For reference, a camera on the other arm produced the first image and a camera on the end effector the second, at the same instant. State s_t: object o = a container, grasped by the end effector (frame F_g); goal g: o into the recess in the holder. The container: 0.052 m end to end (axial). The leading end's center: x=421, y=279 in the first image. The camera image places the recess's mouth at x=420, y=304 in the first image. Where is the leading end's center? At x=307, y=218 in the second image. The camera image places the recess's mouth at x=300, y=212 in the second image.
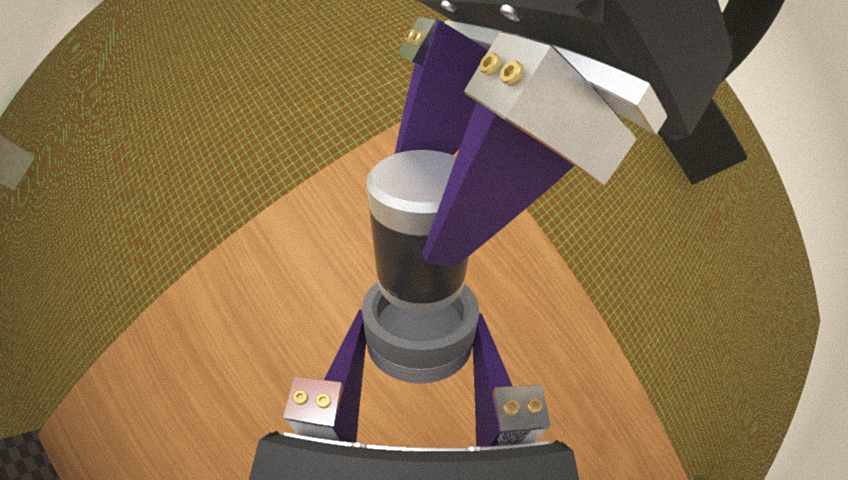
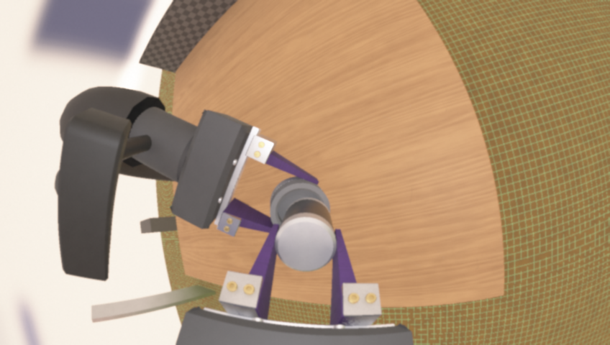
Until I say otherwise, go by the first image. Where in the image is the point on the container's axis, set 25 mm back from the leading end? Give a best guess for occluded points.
x=422, y=235
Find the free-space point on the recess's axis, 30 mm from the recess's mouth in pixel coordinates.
x=422, y=245
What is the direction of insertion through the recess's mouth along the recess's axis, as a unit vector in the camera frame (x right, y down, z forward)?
[-0.03, 0.86, 0.51]
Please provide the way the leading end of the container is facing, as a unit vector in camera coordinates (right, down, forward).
[-0.02, 0.73, 0.68]
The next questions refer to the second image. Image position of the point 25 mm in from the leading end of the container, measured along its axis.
x=306, y=230
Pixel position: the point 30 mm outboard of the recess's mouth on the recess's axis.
x=306, y=228
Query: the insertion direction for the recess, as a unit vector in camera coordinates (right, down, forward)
[-0.15, -0.22, 0.97]
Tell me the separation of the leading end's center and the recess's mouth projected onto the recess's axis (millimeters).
10.0
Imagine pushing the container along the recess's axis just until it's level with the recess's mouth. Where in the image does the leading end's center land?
x=305, y=214
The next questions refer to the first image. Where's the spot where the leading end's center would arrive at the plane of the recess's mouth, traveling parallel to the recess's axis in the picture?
x=420, y=297
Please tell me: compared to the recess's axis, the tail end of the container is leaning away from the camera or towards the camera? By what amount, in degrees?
12° towards
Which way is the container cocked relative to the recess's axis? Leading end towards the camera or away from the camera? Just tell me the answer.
away
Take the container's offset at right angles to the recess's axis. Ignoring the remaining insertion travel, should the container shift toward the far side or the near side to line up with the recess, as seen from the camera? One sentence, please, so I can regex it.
It should shift toward the near side.
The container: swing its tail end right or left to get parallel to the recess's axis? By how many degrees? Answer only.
0°
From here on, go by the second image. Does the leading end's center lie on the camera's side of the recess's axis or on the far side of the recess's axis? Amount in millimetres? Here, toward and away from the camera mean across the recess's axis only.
3.1 mm to the far side
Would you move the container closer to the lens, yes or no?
Yes
